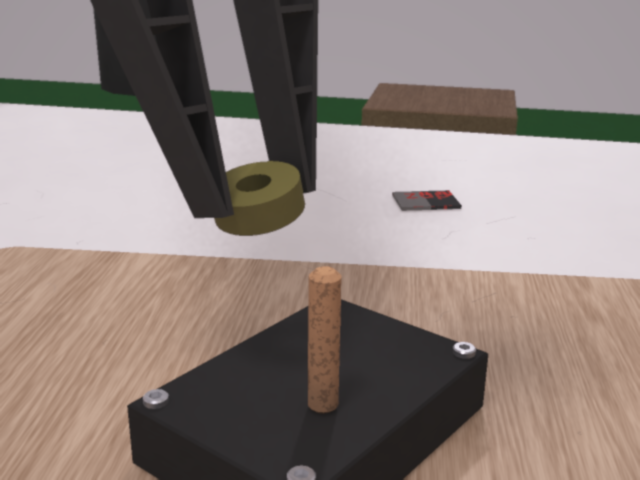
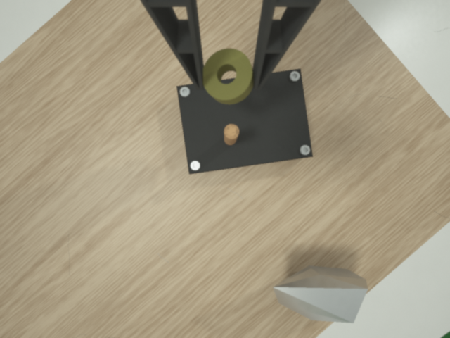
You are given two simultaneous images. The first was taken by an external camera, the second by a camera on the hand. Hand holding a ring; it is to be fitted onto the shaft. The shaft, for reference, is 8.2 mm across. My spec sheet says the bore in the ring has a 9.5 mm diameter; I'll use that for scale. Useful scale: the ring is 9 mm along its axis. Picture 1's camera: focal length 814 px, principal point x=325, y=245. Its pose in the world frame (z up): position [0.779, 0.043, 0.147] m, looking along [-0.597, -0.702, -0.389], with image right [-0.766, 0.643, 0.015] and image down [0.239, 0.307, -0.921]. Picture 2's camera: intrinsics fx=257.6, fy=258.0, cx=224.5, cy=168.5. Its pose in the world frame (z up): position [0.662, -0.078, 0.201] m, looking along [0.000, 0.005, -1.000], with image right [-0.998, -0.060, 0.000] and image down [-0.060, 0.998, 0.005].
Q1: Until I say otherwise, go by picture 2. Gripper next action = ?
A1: Swing the ring's tail end 13 deg right, pivoting on its bottom. Shift the ring 0.8 mm right and 24.4 mm down in the image. Then slide it straight on.
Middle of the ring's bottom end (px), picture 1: x=260, y=212
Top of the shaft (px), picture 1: x=325, y=270
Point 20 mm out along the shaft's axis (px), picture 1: x=326, y=195
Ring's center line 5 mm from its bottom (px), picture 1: x=256, y=195
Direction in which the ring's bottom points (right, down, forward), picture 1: [0.15, 0.84, 0.52]
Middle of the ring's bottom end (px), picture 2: x=230, y=80
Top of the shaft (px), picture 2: x=231, y=131
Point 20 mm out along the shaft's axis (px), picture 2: x=232, y=125
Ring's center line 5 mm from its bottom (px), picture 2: x=228, y=76
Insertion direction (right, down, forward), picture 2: [0.00, -0.01, 1.00]
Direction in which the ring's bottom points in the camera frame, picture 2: [0.23, 0.00, 0.97]
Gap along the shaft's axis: 9.0 mm
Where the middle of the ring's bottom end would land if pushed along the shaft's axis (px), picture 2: x=230, y=86
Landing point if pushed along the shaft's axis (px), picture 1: x=260, y=243
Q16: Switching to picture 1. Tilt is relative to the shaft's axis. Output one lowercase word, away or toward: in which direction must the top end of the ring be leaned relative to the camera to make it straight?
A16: away
